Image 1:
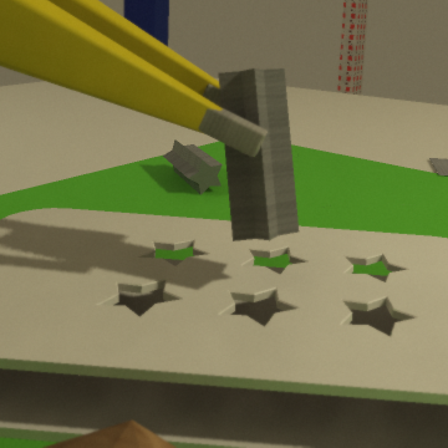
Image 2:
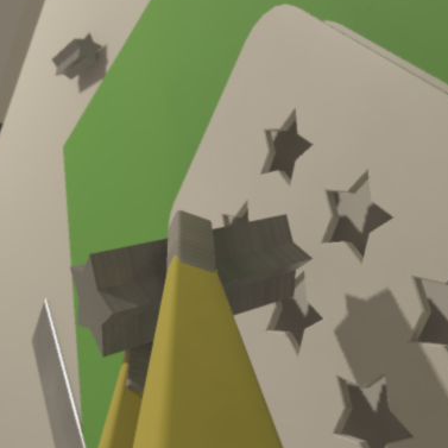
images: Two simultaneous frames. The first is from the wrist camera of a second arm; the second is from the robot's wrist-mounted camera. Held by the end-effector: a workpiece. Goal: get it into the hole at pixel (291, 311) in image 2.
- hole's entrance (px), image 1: [273, 258]
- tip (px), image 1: [265, 234]
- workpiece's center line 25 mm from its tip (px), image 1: [258, 160]
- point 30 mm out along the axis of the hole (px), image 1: [277, 181]
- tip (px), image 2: [280, 254]
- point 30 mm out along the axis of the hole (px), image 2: [209, 311]
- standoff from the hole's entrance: 17.8 mm
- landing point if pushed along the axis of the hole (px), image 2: [328, 257]
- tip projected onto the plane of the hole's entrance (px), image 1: [262, 284]
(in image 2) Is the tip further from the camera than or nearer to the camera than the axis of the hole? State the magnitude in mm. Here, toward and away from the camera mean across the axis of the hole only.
15.2 mm nearer
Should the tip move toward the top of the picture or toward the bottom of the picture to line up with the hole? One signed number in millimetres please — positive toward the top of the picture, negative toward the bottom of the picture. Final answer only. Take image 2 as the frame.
-16.2
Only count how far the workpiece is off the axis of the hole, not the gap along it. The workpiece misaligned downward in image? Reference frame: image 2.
No
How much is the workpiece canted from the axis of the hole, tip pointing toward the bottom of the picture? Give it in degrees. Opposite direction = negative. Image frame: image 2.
-14.1
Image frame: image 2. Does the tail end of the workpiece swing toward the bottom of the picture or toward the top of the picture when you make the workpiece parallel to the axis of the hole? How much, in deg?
14.1° up
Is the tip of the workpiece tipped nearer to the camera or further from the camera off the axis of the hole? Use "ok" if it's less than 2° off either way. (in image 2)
ok
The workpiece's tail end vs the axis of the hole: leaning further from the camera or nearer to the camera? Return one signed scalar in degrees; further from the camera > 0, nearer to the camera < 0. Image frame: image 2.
-0.3
